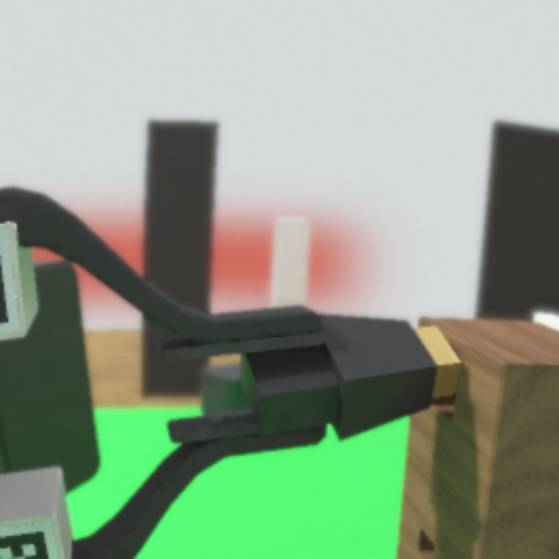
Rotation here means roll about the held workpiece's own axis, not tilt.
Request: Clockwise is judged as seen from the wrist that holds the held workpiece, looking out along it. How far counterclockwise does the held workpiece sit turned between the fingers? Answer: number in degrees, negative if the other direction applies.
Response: -23

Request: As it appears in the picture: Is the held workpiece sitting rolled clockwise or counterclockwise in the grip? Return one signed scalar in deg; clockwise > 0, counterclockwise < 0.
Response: 23
